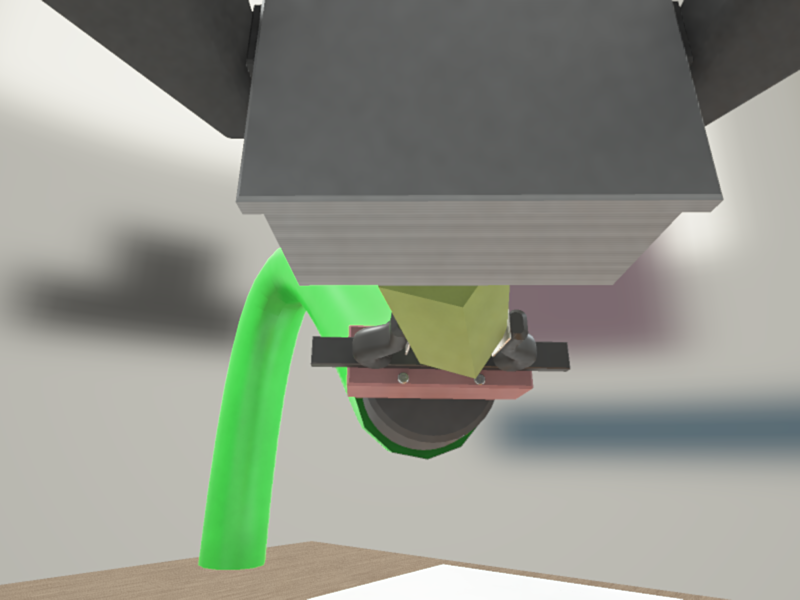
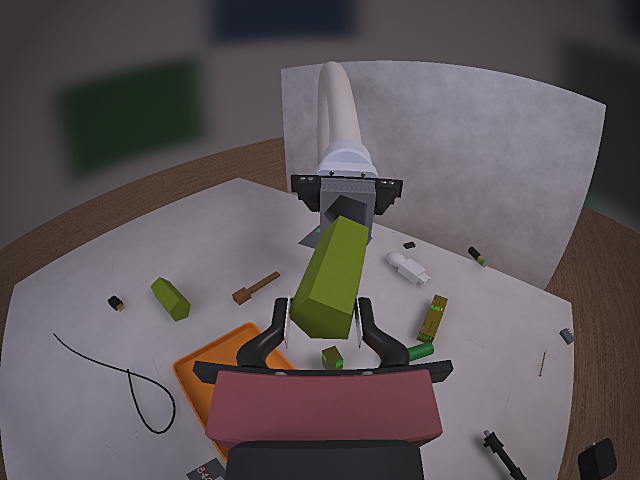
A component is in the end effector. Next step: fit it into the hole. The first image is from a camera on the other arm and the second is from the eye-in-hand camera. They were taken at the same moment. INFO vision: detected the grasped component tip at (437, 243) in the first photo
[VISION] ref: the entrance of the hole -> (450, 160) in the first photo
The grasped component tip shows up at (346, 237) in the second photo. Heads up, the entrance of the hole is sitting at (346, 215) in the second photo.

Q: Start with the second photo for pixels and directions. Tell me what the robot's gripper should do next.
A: Tilt the component's rear end 9 degrees right, pivoting on its tip. Shift the component 7.5 mm away from the camera. Then slide it straight in.
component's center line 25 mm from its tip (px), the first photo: (446, 282)
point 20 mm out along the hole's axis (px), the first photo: (442, 220)
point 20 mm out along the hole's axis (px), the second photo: (346, 227)
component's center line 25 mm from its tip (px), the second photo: (340, 259)
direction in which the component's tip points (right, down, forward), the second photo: [0.25, -0.57, 0.78]
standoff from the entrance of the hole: 44.1 mm
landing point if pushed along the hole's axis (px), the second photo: (346, 207)
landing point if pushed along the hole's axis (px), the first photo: (451, 123)
